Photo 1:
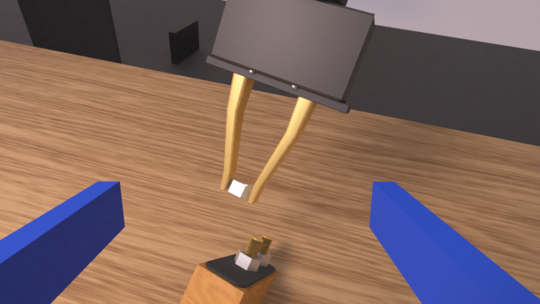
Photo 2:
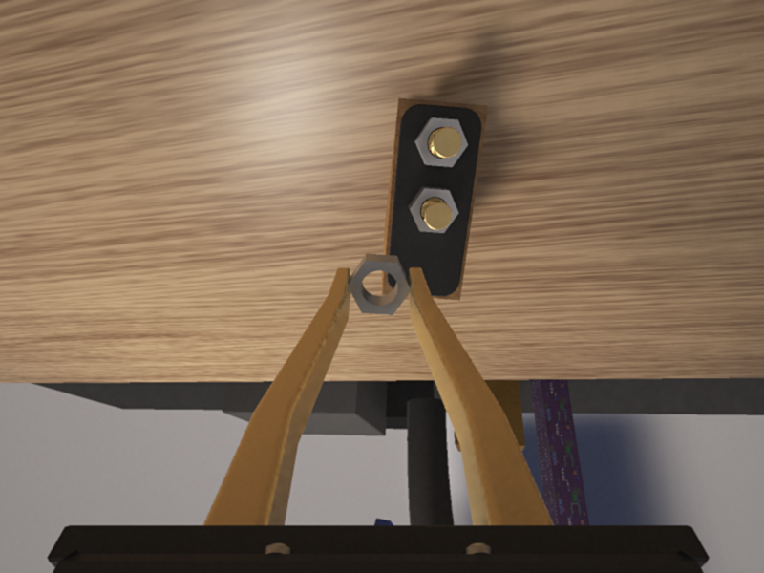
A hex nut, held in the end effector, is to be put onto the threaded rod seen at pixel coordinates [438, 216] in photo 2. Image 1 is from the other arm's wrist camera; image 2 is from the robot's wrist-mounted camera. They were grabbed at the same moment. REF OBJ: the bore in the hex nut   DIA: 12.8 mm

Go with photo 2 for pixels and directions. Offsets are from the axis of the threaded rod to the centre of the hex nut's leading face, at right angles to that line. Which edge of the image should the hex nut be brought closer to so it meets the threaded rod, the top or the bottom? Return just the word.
top
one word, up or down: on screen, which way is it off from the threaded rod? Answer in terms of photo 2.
down
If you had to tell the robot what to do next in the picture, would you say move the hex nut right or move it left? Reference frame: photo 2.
I'd say move it right.
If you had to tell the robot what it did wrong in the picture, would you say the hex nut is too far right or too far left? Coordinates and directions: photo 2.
I'd say it's too far left.
